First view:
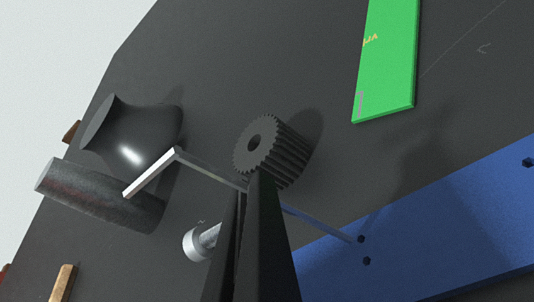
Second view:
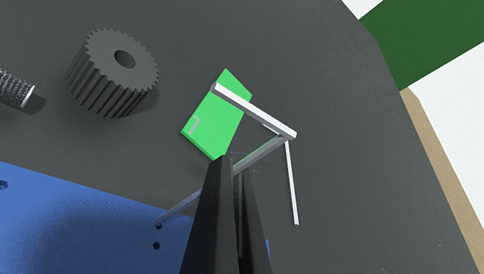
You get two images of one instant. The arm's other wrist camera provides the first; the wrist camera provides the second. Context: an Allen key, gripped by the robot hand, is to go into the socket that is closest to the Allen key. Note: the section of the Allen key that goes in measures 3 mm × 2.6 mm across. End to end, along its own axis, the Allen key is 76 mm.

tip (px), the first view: [350, 240]
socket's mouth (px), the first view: [361, 239]
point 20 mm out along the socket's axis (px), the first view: [327, 220]
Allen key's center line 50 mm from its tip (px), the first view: [247, 188]
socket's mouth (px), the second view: [158, 225]
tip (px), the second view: [156, 222]
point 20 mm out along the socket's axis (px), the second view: [185, 209]
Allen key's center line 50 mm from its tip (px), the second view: [233, 171]
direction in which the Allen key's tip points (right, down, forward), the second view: [-0.65, 0.49, 0.58]
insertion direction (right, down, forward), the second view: [-0.67, 0.48, 0.56]
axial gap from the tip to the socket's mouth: 2.9 mm
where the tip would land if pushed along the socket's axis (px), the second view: [153, 224]
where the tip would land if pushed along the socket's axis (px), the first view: [355, 242]
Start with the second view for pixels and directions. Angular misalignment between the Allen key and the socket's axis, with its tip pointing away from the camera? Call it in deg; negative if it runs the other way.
1
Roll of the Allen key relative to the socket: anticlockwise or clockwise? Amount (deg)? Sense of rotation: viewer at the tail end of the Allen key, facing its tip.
Hard to tell from this view: probably between 13° clockwise and 20° anticlockwise. A closer look or another angle would help.
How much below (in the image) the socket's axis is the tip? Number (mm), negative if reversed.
-1.6
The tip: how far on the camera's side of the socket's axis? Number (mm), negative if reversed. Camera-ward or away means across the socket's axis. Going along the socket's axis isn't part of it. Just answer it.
2.1
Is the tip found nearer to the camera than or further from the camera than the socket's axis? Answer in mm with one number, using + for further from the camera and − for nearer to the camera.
-2.1
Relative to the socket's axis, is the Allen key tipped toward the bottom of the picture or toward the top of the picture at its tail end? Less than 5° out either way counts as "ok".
ok
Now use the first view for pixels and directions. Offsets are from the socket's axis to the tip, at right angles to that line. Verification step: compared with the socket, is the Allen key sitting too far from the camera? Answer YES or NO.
YES
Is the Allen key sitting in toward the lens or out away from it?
out
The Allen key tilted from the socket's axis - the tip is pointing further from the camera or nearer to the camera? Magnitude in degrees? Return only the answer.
nearer, 1°
